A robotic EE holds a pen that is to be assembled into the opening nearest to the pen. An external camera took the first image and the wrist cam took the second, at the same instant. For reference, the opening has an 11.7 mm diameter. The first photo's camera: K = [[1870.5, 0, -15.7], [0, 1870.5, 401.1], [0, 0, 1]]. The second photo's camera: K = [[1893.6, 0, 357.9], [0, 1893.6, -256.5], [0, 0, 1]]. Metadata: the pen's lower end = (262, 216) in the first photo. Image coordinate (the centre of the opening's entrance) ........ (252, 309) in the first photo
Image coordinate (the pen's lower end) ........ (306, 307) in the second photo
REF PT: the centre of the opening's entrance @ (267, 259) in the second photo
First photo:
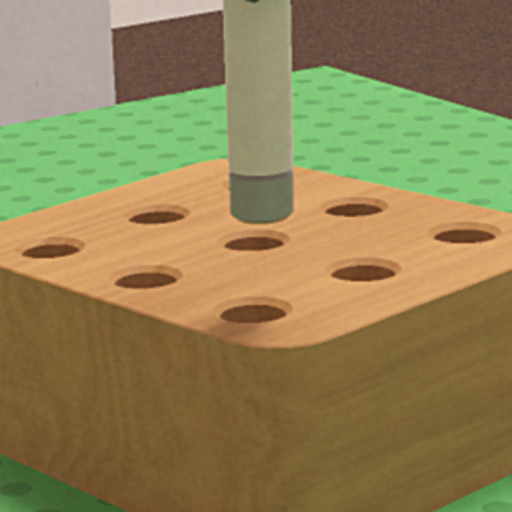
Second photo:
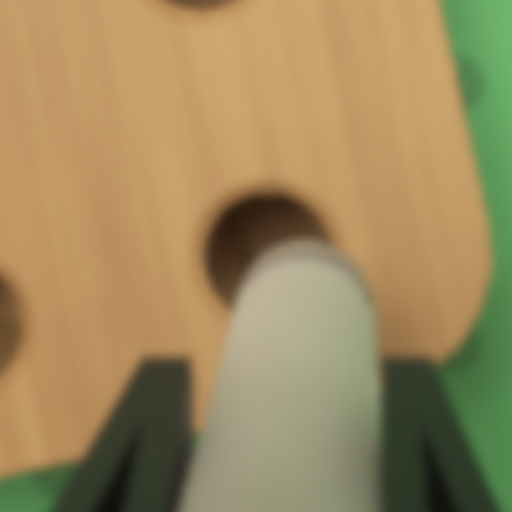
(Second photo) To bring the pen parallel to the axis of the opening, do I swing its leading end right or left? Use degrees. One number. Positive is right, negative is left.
0.0

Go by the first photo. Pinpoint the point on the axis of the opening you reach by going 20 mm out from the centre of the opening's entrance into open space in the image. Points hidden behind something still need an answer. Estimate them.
(249, 200)

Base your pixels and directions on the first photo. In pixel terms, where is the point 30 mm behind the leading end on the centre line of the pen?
(257, 41)

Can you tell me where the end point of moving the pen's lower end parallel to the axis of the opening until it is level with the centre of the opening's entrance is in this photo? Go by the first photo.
(264, 315)

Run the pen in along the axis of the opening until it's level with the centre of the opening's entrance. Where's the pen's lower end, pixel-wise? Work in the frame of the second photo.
(311, 259)

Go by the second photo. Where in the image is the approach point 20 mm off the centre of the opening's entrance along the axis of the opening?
(255, 313)

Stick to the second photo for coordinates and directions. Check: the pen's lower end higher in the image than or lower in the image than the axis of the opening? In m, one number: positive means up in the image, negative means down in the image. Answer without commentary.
0.0000

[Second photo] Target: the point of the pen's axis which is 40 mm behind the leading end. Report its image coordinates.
(287, 469)

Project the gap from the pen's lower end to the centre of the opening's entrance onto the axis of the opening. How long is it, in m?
0.0179 m

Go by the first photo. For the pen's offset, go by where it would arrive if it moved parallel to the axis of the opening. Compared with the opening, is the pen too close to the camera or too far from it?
Too close
